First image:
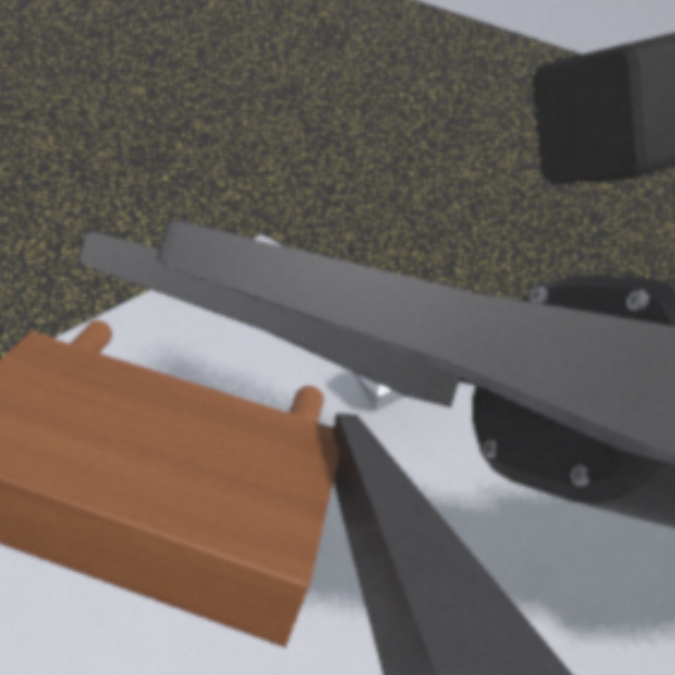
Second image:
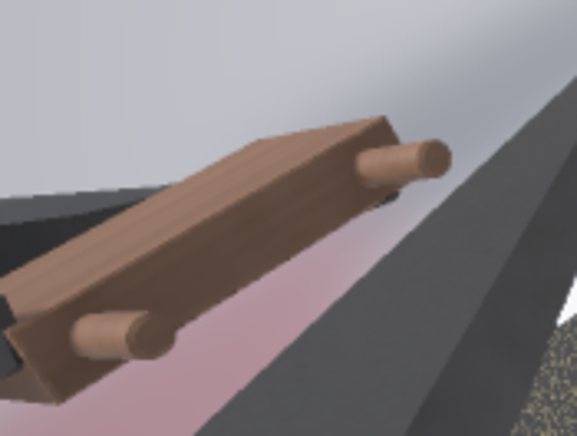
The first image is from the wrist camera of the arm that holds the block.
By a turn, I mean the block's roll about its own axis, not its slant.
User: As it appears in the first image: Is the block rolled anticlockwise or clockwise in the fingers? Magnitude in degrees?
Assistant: Clockwise, 11°

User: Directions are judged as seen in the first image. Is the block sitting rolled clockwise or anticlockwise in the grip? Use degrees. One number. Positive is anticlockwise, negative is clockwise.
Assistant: -11

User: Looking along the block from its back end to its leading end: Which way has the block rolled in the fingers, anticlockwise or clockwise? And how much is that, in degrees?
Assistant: Clockwise, 11°

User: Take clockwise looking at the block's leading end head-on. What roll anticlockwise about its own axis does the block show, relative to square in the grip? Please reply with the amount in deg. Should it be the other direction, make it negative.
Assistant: 11
